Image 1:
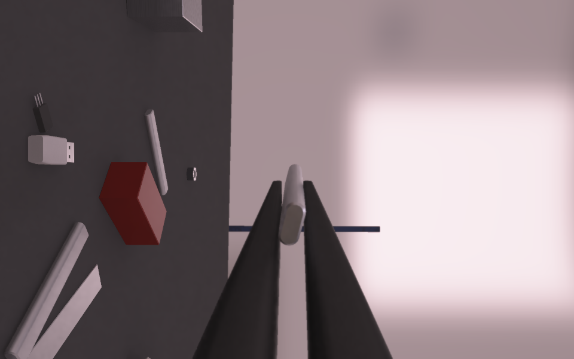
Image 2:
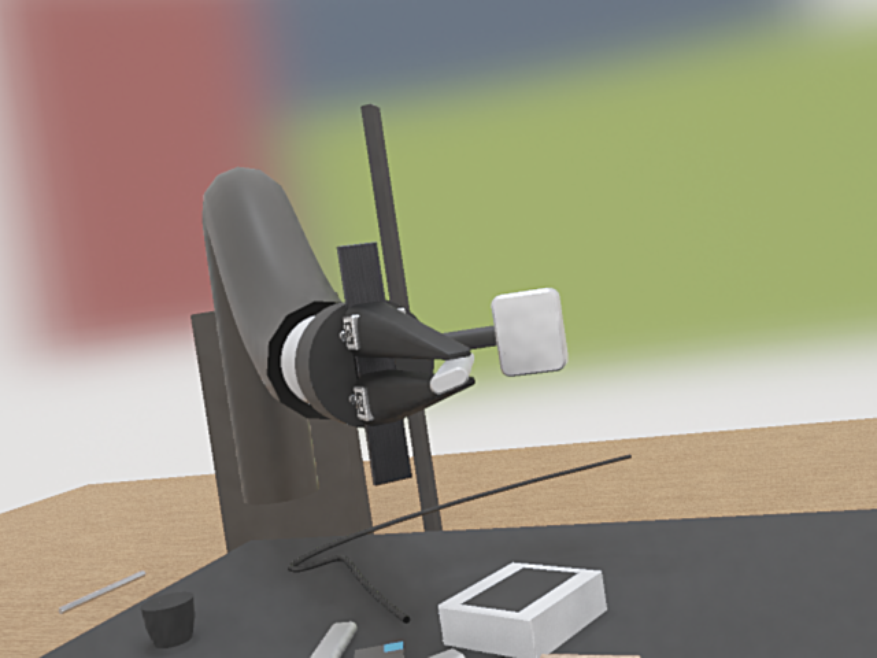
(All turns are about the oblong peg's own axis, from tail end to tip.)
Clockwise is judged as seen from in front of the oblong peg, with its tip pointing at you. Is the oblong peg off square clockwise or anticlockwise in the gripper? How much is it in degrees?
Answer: Anticlockwise, 14°
